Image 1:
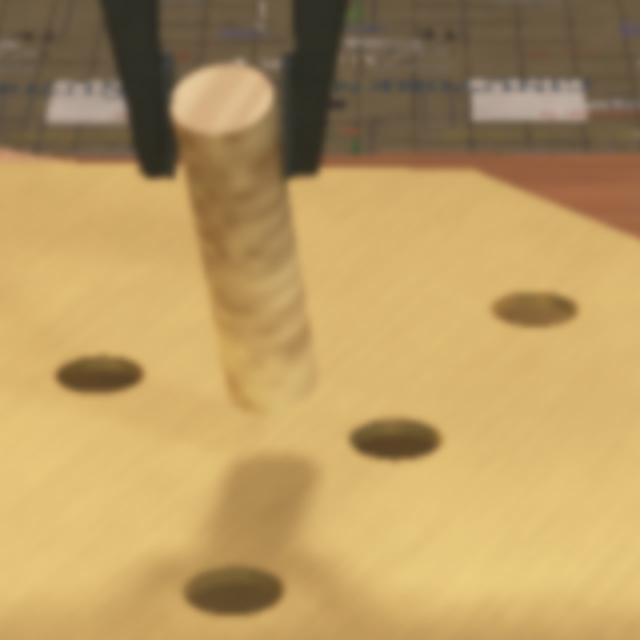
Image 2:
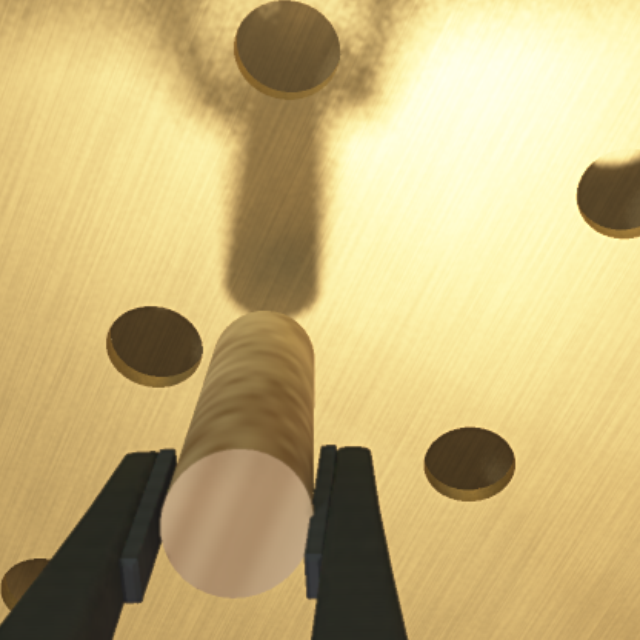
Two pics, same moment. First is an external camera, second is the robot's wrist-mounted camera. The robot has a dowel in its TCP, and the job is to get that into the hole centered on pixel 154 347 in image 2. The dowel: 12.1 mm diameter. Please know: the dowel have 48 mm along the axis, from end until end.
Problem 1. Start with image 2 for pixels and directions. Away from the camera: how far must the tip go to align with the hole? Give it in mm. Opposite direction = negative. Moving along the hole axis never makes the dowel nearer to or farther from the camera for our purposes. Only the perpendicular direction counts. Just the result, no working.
10.2
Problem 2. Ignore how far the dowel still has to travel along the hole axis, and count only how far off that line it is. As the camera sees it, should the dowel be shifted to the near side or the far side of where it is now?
the far side
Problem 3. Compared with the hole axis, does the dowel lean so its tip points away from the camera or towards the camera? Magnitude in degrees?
20° away
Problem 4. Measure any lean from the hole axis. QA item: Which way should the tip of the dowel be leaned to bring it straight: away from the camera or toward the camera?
The tip should be leaned 20° toward the camera.
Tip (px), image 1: (272, 381)
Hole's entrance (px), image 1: (395, 439)
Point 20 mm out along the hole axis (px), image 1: (396, 300)
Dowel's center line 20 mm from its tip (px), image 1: (252, 269)
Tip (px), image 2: (263, 360)
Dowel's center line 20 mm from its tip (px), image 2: (255, 414)
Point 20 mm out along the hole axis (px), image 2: (116, 449)
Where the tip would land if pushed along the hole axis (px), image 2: (275, 310)
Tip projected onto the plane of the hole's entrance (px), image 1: (273, 457)
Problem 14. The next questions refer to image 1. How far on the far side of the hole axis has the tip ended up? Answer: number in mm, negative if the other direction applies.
-5.0
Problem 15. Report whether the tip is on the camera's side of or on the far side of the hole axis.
Camera's side
